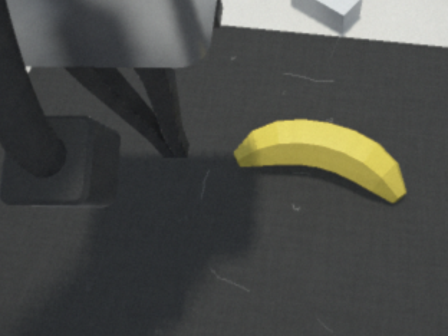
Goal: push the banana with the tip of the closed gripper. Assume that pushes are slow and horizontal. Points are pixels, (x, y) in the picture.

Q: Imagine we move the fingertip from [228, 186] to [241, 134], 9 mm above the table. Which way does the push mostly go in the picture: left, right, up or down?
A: up

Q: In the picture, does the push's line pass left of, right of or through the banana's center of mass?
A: Left of it

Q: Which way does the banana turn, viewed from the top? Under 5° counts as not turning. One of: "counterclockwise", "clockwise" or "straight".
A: clockwise
